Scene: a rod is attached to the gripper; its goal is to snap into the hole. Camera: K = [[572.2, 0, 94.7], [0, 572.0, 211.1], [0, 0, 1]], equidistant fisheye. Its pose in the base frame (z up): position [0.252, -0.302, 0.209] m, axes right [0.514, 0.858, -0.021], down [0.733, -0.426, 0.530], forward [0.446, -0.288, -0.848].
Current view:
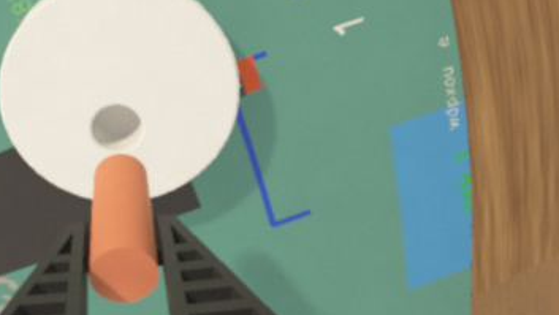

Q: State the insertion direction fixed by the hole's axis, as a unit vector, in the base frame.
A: [0.00, 0.00, -1.00]

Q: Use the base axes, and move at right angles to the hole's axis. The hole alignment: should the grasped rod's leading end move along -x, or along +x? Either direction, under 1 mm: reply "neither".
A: -x

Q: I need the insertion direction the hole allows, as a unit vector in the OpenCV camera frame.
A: [0.02, -0.53, 0.85]

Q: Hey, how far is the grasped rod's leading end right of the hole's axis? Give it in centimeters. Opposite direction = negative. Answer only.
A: 0.09

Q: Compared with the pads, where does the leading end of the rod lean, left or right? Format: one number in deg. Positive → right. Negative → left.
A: 1

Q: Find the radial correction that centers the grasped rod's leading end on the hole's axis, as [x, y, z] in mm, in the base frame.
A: [-2.4, 0.3, 0.0]

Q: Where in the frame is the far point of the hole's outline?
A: (117, 152)

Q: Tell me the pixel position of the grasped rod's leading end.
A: (120, 177)

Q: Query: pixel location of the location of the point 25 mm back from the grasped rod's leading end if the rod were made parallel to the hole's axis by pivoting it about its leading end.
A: (121, 215)

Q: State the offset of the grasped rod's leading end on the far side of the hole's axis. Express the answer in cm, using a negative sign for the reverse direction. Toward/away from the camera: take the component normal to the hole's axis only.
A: 0.23

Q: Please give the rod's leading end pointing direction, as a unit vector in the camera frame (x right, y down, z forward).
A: [0.02, -0.53, 0.85]

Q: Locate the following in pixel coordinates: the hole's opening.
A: (116, 129)

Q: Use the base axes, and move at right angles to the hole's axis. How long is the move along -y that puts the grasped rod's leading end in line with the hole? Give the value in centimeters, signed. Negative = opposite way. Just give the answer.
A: -0.03

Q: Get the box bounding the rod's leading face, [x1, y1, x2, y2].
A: [93, 153, 147, 200]

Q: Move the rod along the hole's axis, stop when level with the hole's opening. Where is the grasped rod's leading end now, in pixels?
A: (119, 134)

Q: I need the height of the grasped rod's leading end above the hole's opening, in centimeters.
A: 3.72
